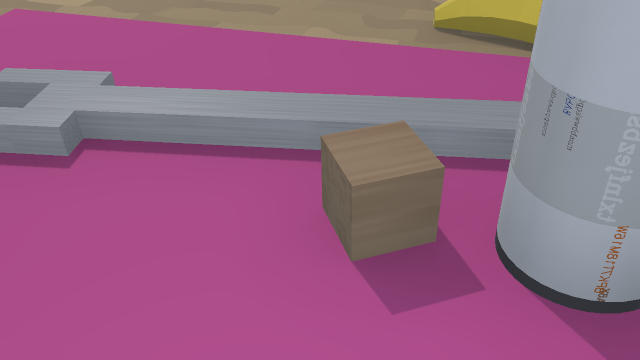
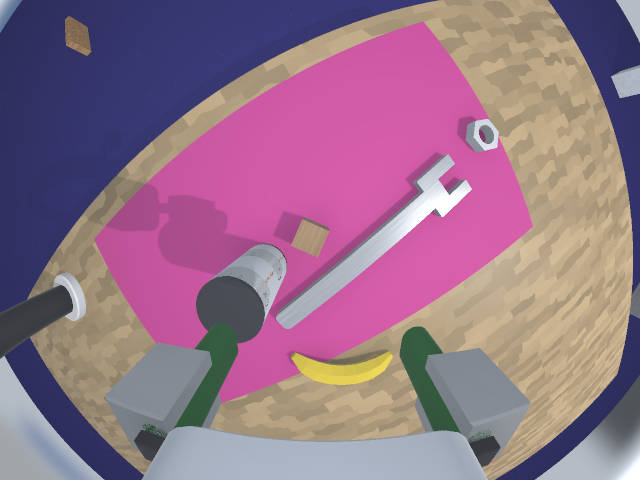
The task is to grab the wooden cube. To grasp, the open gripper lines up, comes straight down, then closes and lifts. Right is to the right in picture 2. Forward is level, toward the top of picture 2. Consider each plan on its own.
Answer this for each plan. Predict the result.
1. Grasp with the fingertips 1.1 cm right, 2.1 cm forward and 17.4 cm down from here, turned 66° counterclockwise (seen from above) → It slips out as the fingers close.
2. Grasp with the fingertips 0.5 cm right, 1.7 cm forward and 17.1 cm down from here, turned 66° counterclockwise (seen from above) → It's held firmly, and lifts cleanly.
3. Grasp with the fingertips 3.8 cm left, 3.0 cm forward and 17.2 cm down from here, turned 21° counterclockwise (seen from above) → A finger hits the can on the way in.
